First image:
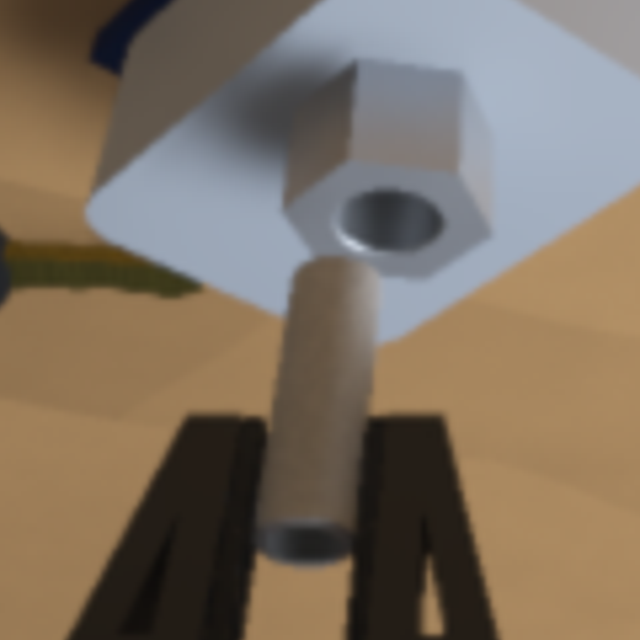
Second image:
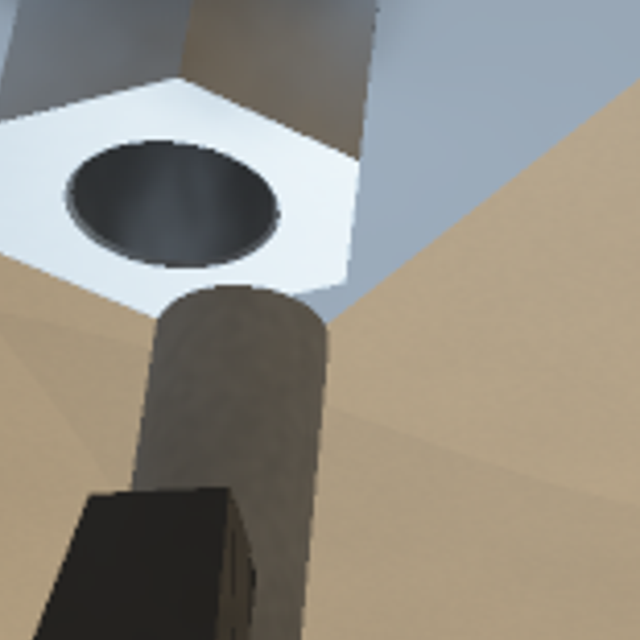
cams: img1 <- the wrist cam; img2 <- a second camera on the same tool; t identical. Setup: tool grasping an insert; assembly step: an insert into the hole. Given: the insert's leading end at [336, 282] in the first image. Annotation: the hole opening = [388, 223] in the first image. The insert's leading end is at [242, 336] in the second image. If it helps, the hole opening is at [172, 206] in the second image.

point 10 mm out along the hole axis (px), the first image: [381, 333]
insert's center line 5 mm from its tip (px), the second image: [228, 451]
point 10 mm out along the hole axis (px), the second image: [135, 418]
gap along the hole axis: 0.0085 m
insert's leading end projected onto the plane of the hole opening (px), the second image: [267, 157]
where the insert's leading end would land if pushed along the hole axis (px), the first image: [345, 189]
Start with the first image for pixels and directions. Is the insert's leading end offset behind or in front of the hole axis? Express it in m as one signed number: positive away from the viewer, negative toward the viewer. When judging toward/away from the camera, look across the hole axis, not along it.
-0.0043
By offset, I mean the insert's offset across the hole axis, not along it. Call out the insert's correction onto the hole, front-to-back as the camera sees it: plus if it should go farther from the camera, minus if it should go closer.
+4.3 mm
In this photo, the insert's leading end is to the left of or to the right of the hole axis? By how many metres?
left, 0.0037 m
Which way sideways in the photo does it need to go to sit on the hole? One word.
right
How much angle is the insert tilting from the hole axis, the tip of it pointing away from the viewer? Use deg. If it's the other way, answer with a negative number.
1
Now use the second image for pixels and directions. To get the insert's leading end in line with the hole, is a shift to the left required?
yes
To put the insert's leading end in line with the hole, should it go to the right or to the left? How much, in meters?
left, 0.0037 m
